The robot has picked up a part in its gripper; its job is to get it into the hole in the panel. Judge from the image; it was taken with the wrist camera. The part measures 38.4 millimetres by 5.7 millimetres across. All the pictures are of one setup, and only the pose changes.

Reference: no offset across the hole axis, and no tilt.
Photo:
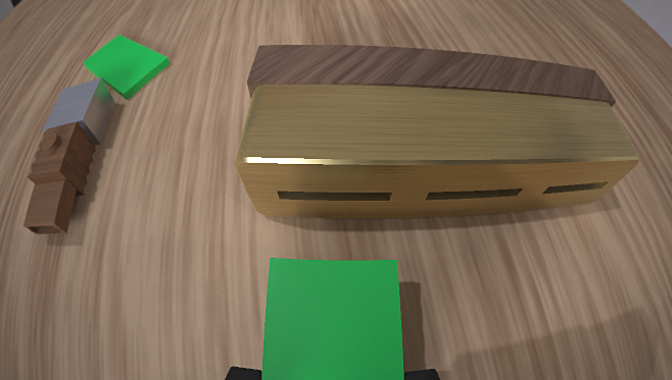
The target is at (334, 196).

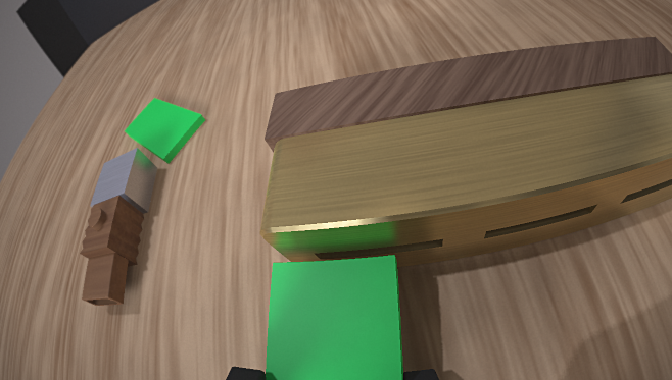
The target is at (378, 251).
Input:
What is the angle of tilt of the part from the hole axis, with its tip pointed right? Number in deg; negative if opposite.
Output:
-0.5
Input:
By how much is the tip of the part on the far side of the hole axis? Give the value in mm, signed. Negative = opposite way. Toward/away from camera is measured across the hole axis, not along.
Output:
3.5

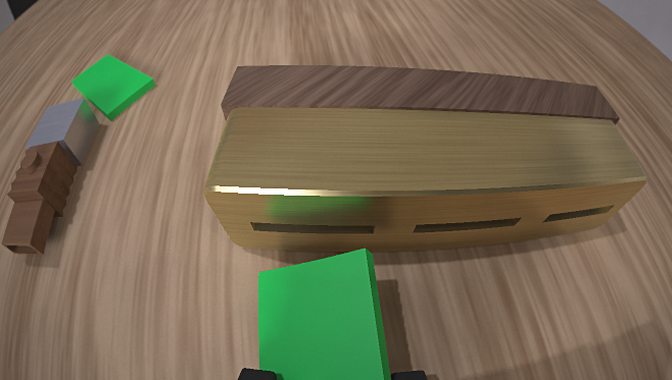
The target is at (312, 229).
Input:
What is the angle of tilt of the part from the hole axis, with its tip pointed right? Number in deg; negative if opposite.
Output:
-5.4
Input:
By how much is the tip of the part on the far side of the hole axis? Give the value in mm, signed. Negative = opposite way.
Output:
6.5

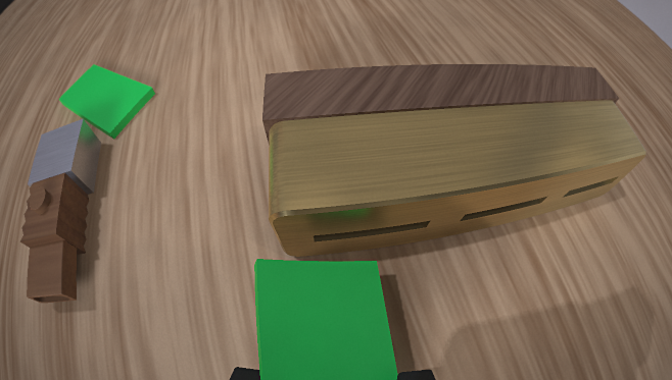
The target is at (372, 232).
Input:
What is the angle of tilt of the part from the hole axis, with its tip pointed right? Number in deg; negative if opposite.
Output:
0.0
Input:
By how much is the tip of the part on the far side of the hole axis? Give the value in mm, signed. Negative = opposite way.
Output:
-2.1

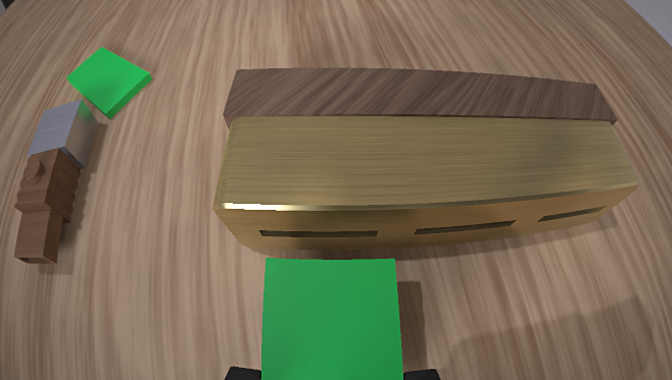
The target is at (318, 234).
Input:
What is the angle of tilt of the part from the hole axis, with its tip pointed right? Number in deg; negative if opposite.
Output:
0.0
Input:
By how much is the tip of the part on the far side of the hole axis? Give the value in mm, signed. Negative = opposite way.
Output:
-4.5

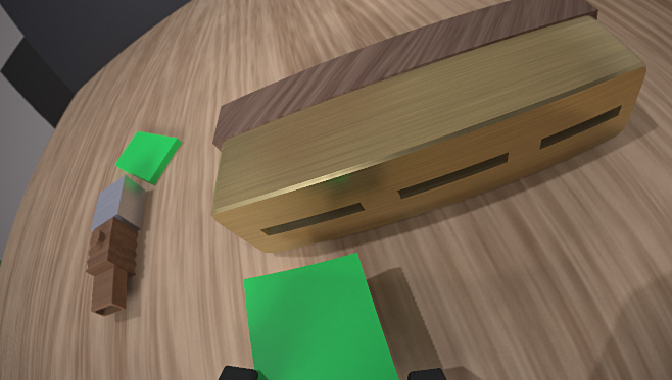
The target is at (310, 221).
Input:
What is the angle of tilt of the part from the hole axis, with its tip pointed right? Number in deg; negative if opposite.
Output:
-6.8
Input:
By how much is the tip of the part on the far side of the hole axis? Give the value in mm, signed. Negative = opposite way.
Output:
1.6

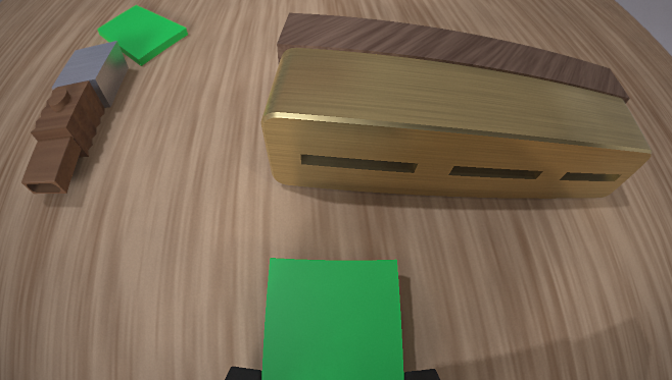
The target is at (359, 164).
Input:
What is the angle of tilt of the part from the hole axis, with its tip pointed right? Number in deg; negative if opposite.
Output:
-3.0
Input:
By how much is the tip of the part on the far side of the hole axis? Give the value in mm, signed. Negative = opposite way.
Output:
8.8

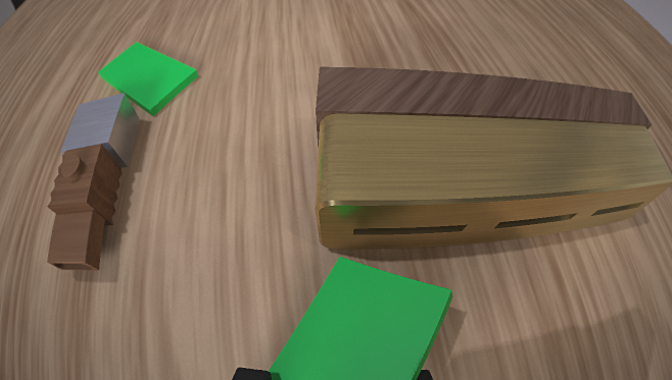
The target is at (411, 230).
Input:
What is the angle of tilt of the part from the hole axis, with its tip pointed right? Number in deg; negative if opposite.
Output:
27.4
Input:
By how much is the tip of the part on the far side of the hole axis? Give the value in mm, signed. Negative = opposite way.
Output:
-2.9
